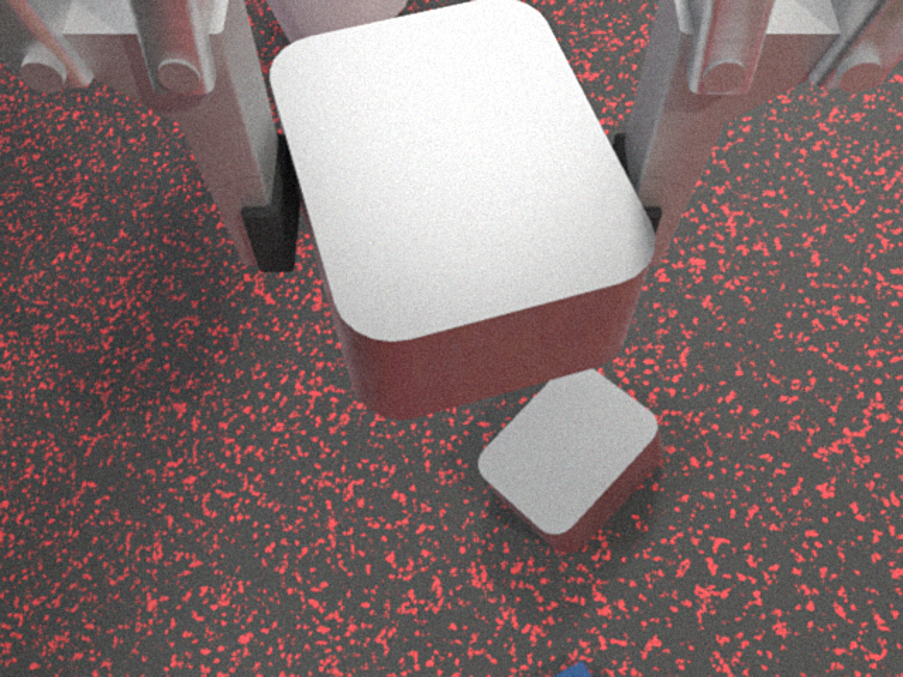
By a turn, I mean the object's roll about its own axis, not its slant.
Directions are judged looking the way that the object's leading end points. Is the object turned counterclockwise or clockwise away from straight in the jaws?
counterclockwise

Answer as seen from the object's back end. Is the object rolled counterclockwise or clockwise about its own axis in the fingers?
counterclockwise

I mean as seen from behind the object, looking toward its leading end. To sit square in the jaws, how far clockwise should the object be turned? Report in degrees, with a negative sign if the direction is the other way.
+17

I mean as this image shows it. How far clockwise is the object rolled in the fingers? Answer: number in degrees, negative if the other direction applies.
-17
